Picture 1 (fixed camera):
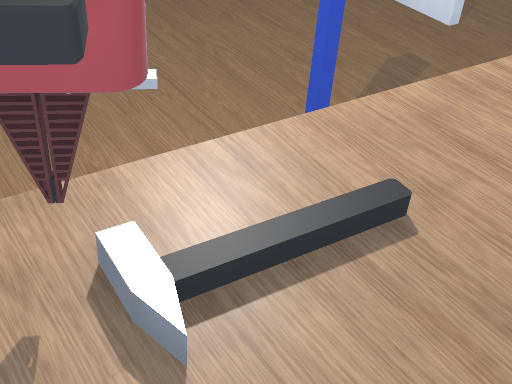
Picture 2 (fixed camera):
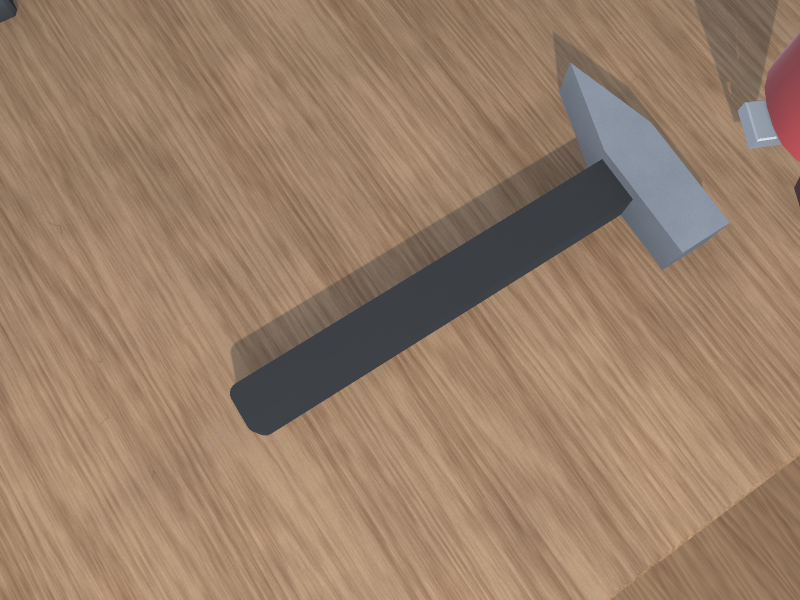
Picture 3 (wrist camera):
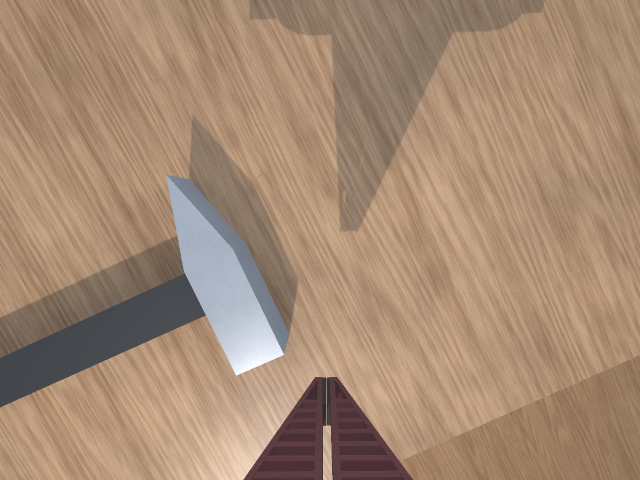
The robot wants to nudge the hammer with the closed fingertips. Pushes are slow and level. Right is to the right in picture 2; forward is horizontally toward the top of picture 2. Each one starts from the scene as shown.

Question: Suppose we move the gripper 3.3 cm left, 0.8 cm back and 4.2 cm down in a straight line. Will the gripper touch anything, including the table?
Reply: Yes

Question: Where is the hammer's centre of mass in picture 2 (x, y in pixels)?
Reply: (617, 189)

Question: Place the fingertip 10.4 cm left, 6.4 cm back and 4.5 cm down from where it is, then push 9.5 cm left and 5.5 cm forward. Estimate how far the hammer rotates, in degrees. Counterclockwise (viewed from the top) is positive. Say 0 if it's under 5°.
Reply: -24

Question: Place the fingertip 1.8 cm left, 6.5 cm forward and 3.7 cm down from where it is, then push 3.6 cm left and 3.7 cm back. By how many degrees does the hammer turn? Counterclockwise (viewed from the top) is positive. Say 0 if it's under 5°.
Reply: 0

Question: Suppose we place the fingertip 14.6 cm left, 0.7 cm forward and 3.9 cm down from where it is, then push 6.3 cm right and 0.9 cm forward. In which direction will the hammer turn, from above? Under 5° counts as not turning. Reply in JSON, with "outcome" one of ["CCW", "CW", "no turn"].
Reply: {"outcome": "CCW"}

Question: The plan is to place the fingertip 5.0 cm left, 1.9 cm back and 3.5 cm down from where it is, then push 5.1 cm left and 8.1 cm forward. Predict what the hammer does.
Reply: It slides, and turns clockwise by about 55° (seen from above).

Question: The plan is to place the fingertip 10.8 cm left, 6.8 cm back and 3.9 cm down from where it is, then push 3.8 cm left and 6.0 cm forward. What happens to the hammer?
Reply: It slides, and turns clockwise by about 20° (seen from above).

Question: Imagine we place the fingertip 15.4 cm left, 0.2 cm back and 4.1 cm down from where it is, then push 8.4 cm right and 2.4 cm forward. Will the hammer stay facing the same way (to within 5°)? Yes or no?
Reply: No

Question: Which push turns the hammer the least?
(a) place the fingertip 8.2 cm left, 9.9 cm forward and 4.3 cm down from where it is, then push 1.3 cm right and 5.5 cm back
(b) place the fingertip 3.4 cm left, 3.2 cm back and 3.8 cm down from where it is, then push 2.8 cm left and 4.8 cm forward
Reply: (b)

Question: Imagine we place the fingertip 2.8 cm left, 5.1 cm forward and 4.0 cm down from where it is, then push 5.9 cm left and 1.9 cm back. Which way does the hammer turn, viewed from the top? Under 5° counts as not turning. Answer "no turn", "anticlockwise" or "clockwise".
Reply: anticlockwise

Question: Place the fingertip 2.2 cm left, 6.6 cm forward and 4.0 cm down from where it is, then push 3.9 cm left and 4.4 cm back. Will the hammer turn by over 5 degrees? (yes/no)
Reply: no

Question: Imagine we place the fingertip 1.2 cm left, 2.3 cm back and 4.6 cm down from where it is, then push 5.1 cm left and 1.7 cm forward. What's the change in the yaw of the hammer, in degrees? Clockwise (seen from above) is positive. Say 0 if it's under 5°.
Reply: 25

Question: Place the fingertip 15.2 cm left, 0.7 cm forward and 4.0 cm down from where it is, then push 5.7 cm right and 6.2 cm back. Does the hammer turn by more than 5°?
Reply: Yes
